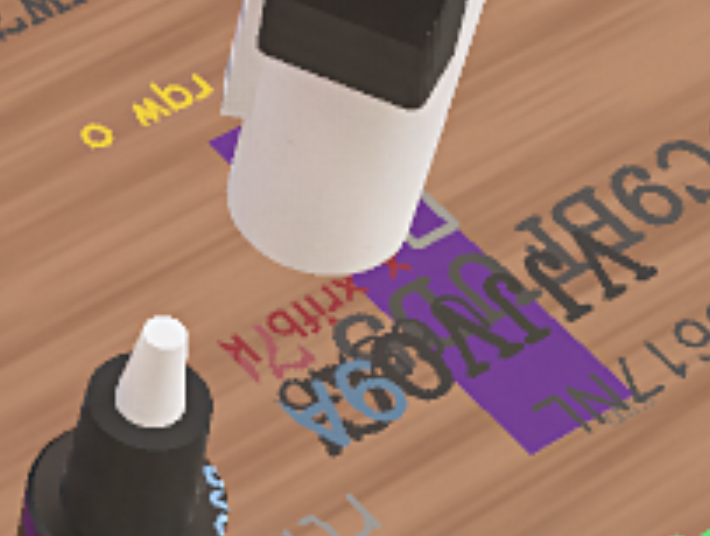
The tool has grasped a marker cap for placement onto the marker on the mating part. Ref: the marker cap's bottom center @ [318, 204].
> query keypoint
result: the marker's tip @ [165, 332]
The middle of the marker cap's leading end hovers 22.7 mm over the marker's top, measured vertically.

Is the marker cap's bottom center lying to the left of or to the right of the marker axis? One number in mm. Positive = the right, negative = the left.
10
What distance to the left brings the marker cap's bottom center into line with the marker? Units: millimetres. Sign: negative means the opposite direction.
10
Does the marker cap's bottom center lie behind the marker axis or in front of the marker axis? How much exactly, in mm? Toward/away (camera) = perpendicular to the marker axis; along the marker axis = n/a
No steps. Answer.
2 mm in front
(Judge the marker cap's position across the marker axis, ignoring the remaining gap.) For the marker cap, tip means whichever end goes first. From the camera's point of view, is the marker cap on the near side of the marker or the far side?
The near side.
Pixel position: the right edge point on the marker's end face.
[186, 337]
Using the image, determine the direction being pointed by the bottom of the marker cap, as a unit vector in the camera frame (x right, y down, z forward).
[-0.10, 0.59, 0.80]
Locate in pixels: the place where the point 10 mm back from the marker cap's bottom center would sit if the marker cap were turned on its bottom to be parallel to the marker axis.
[340, 123]
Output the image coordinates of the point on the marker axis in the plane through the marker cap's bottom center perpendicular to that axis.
[204, 161]
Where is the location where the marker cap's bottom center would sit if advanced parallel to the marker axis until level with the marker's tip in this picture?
[272, 374]
